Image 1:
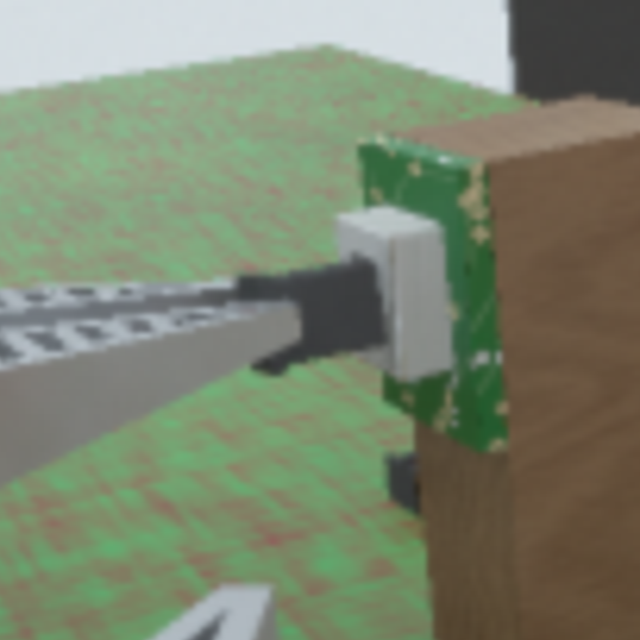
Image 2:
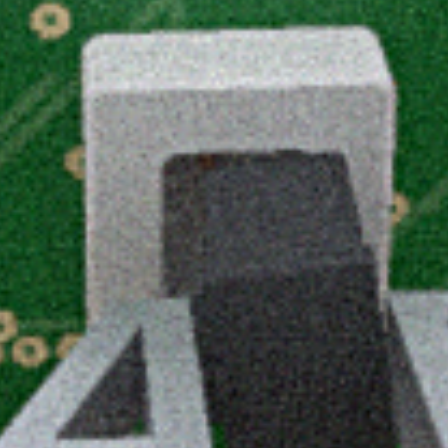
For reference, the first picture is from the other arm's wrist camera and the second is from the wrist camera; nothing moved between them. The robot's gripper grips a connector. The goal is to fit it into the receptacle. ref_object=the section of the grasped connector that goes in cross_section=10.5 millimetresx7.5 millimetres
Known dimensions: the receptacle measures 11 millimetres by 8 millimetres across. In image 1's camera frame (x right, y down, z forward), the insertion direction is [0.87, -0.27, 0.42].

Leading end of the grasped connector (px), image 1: (371,301)
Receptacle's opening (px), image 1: (367,298)
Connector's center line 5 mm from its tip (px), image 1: (335,309)
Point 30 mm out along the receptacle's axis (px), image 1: (144,348)
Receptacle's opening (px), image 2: (238,246)
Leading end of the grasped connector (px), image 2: (284,247)
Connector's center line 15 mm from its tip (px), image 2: (302,378)
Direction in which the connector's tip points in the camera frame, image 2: [0.07, -0.44, 0.89]
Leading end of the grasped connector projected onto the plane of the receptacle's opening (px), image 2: (283,243)
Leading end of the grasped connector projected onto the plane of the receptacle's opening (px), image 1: (375,300)
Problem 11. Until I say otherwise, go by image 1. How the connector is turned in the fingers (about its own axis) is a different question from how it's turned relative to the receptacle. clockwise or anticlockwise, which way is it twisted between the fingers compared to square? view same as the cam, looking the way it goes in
anticlockwise
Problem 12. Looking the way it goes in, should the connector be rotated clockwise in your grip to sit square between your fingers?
Yes
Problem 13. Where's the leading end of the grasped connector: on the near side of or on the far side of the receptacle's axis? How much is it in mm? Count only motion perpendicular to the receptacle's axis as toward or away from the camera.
Near side, 2 mm
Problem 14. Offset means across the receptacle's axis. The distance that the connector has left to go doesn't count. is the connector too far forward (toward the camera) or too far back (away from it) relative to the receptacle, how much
too far forward, 2 mm
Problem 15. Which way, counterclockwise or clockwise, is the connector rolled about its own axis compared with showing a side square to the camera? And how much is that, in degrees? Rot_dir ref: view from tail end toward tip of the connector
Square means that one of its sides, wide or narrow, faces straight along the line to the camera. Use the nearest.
Can't tell exactly from this view: somewhere between 15° clockwise and 20° counterclockwise. A closer look or another angle would help.
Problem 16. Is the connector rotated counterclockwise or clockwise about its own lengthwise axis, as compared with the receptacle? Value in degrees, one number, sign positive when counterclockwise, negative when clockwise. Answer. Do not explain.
+8
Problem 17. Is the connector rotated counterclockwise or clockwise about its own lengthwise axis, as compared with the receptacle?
Counterclockwise
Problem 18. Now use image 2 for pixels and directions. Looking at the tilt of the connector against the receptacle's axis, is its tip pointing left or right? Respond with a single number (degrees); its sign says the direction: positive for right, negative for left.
+2
